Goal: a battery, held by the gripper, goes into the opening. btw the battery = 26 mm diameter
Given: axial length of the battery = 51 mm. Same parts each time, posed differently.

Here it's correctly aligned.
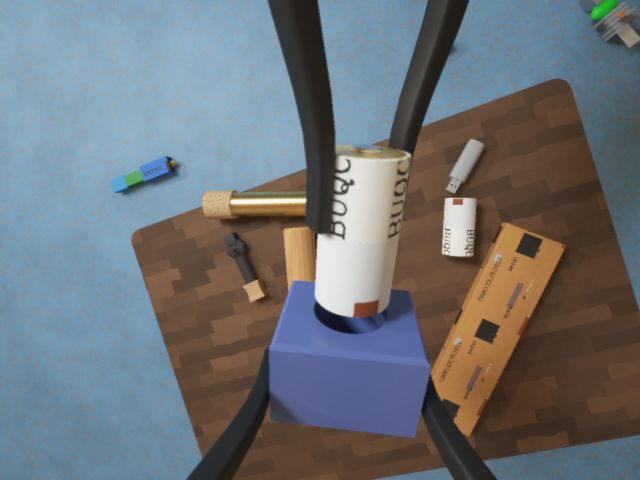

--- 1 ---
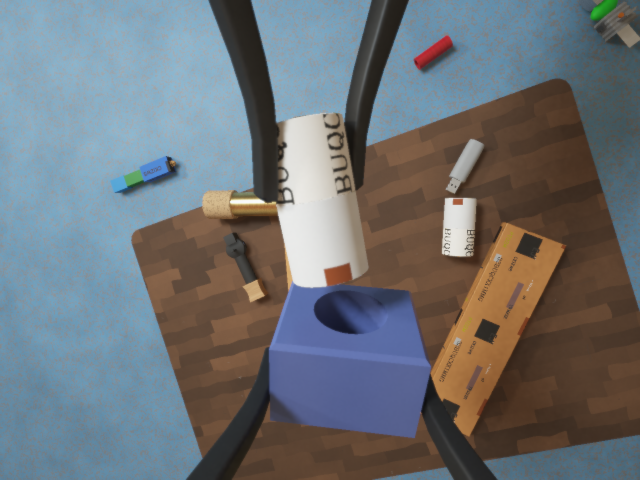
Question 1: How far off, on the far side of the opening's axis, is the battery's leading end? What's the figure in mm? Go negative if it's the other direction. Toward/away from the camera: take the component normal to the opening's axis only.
-1

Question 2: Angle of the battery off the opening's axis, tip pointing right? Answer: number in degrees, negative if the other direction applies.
15

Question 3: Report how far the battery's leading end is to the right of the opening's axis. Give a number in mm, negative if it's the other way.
-8

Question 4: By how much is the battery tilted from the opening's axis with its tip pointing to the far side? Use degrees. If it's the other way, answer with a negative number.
-11
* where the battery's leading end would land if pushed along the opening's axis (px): (328, 309)

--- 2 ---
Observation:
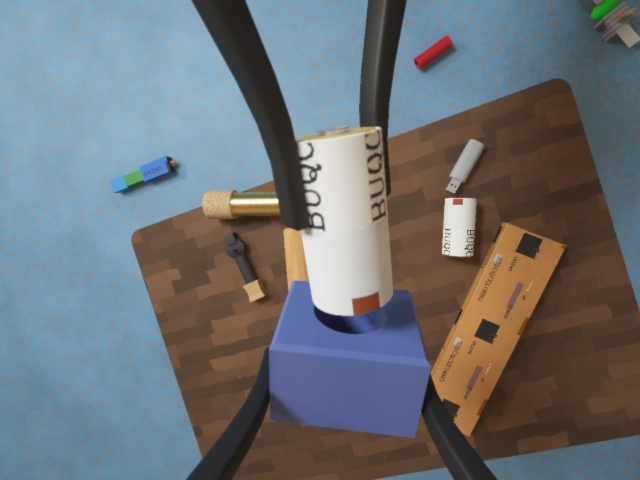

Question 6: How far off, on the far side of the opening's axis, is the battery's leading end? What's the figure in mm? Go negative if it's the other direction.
-8

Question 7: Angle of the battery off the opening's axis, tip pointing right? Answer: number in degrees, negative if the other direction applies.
11

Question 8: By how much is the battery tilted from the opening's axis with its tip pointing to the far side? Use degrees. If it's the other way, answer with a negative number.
-1
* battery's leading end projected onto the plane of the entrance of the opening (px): (349, 324)

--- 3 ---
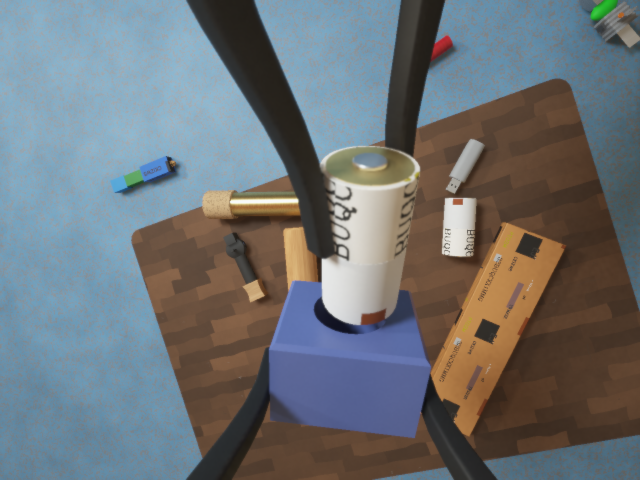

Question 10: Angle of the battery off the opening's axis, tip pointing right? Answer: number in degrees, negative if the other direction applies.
1

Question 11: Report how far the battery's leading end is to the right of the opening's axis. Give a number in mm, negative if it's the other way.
3

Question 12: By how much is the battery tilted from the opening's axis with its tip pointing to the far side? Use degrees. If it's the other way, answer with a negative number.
14
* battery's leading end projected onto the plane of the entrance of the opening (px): (357, 310)

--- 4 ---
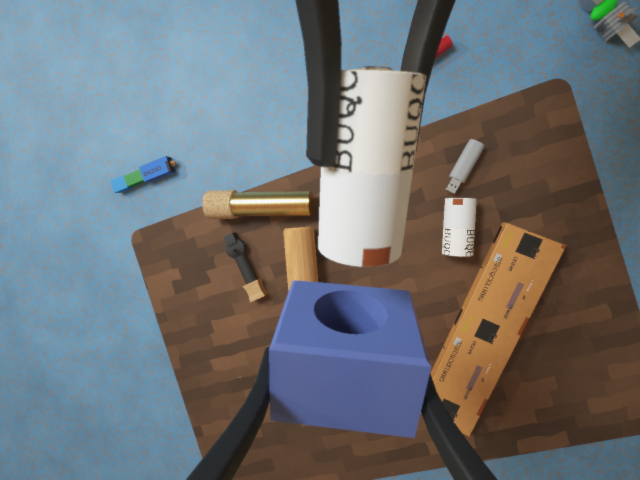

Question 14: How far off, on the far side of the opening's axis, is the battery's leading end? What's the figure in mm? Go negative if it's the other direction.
-5

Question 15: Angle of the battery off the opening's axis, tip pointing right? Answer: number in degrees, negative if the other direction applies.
1

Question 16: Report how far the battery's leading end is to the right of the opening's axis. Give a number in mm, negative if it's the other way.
1

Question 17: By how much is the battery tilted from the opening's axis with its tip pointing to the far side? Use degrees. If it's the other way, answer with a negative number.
-1
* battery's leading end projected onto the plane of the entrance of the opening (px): (352, 318)

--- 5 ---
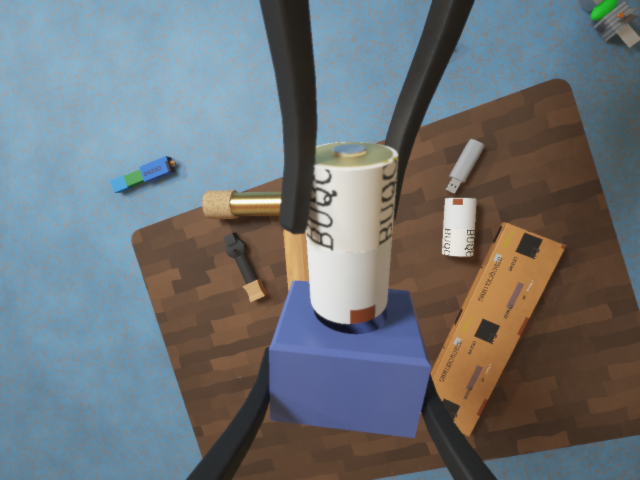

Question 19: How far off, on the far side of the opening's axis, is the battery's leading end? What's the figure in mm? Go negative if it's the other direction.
-3

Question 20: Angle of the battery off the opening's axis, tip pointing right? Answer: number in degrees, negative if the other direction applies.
4

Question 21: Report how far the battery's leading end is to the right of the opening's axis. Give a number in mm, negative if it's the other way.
-1

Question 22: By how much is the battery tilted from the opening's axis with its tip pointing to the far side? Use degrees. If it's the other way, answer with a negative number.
7
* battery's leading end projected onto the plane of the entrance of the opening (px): (347, 315)

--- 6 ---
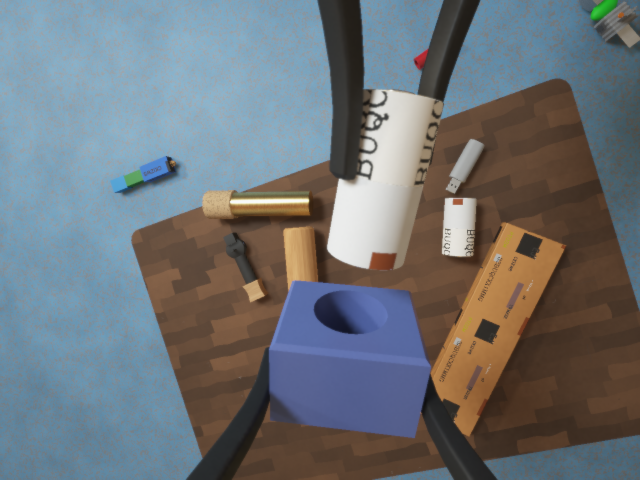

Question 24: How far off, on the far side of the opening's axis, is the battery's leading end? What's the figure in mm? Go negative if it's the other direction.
2

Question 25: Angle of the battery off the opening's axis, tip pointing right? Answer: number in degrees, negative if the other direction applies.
-5

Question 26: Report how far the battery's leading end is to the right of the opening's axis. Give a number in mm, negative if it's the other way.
3

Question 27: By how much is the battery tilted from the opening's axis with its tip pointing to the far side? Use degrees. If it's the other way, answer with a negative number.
-6
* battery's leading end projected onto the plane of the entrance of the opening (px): (359, 308)
